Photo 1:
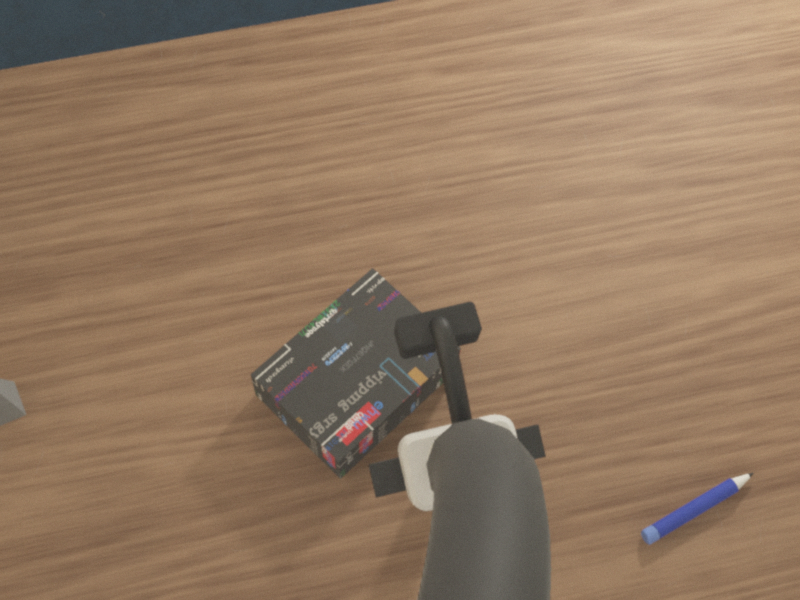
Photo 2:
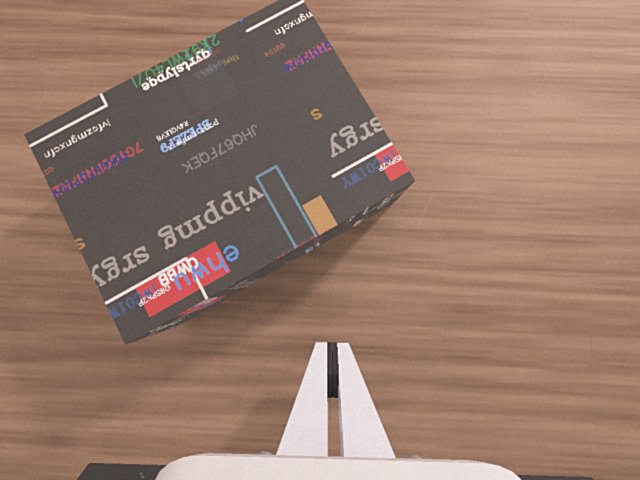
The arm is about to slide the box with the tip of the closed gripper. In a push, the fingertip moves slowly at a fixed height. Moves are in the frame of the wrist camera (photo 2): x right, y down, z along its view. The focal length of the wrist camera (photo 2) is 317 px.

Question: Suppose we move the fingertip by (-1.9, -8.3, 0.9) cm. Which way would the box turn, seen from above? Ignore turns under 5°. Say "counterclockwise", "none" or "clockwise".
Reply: counterclockwise

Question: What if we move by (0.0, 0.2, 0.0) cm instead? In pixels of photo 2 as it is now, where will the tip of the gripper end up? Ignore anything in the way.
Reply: (331, 358)
